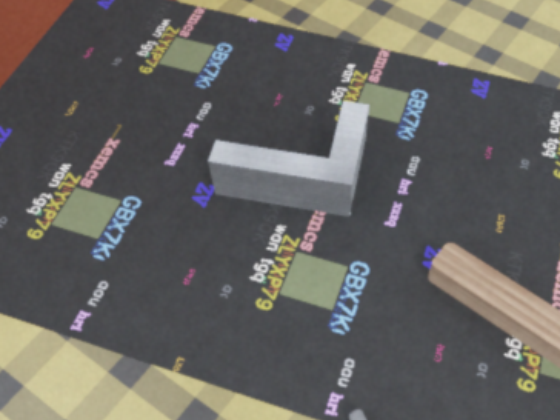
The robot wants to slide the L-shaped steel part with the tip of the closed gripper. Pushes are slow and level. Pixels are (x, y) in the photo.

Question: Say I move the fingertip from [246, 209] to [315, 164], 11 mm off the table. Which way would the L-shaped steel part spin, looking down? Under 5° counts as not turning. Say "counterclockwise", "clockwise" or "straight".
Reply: clockwise
